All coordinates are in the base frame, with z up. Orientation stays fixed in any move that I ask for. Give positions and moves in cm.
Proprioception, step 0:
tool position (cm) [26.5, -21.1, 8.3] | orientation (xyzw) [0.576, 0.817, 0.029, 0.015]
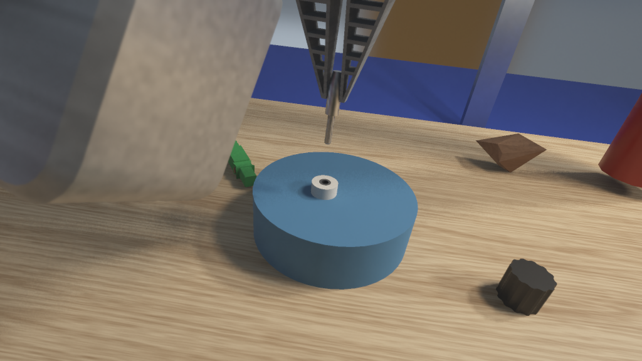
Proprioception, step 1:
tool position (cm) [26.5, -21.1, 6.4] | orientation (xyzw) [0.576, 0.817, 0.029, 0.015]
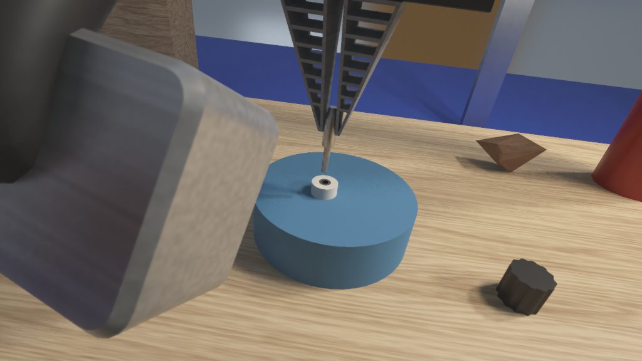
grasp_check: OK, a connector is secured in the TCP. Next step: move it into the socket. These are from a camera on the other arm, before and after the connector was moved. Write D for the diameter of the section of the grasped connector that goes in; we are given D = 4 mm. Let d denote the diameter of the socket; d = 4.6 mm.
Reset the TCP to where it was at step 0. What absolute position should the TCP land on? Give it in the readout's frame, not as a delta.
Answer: [26.5, -21.1, 8.3]
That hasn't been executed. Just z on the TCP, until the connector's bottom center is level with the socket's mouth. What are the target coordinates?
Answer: [26.5, -21.1, 5.4]
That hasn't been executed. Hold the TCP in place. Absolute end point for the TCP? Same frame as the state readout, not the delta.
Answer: [26.5, -21.1, 6.4]
